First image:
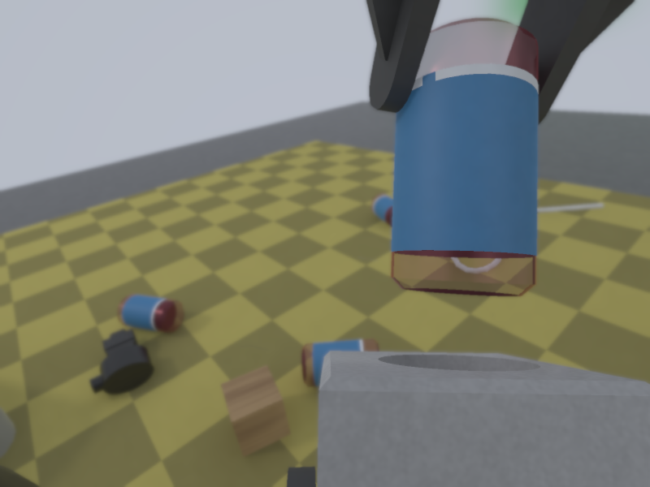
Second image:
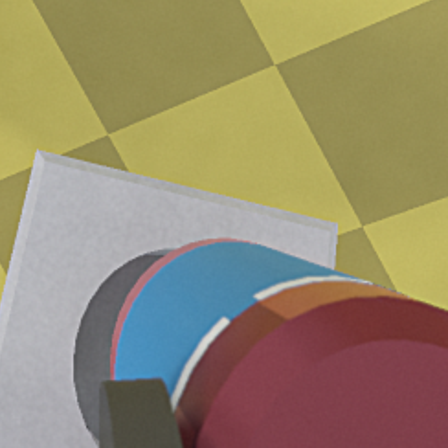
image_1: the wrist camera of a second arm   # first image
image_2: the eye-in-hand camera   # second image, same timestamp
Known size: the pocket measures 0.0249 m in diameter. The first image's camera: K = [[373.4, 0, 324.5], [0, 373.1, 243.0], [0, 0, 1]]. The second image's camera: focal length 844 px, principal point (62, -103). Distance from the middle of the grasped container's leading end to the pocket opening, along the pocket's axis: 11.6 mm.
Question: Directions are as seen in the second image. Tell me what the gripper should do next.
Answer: Tilt the grasped container's rear end 8.0° toward the top of the picture, pivoting on its leading end. Move the grasped container 2.3 mm left and 1.2 mm toward the bottom of the picture. Then slide it straight in.
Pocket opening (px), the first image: (454, 361)
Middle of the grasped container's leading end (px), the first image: (458, 291)
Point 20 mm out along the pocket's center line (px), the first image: (447, 242)
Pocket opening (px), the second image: (182, 366)
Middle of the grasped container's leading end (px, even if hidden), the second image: (224, 361)
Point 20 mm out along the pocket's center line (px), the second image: (220, 382)
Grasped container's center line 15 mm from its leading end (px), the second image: (264, 401)
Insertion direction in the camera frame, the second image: [-0.05, 0.43, 0.90]
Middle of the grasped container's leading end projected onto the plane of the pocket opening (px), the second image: (201, 354)
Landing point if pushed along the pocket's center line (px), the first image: (462, 360)

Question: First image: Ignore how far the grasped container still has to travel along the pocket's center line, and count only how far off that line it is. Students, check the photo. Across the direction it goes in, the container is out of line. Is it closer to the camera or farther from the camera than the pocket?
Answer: Farther

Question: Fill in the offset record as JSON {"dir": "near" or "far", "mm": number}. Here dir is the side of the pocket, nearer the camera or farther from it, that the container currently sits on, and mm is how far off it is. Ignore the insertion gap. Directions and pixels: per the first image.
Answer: {"dir": "far", "mm": 2.3}

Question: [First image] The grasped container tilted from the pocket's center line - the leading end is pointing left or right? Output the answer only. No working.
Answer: Left

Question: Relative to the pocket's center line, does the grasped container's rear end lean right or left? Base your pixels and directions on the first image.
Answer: Right

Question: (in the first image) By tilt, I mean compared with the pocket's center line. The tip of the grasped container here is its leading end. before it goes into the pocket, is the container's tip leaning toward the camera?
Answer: no

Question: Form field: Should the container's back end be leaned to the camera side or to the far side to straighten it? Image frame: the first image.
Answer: The back end should be leaned 6.8° to the far side.
